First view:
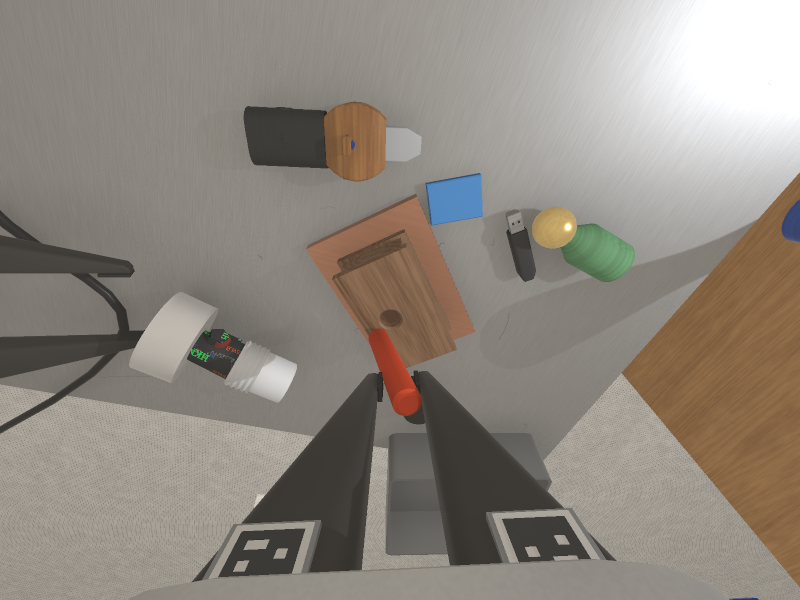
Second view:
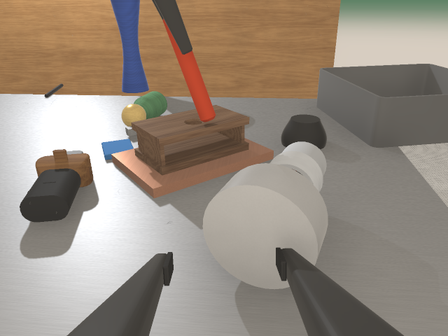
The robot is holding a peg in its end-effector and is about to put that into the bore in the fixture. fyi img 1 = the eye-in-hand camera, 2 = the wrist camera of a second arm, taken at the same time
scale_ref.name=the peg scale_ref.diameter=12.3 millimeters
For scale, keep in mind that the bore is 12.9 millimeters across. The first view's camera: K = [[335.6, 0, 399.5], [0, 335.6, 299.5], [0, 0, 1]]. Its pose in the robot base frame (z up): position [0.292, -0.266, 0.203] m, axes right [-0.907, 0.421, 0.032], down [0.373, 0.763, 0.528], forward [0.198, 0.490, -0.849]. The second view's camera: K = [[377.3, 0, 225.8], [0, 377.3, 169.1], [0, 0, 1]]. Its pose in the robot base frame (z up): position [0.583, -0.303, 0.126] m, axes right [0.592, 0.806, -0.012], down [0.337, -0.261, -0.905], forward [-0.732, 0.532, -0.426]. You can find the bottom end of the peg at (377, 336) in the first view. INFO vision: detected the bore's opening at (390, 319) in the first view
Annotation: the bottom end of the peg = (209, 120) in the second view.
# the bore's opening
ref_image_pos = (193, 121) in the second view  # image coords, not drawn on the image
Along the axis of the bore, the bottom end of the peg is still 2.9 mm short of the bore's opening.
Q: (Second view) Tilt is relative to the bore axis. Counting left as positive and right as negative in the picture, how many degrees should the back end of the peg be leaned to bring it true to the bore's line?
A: -18°
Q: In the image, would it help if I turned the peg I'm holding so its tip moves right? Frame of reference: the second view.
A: No
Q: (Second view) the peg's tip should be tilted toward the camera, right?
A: no
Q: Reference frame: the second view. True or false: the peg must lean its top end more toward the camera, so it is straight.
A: True
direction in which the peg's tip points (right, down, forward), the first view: [-0.22, -0.24, 0.95]
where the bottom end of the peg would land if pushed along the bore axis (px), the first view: (377, 334)
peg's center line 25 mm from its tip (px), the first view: (384, 352)
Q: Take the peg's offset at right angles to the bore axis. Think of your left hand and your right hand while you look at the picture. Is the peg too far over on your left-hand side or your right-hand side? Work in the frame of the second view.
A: It's too far over on the right-hand side.
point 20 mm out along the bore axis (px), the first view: (390, 340)
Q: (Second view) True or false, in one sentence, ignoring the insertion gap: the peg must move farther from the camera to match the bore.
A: True, it must move farther from the camera.
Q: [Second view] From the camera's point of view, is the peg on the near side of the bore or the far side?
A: The near side.
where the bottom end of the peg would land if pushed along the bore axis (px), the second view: (209, 123)
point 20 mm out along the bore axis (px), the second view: (192, 96)
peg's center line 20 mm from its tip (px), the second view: (199, 94)
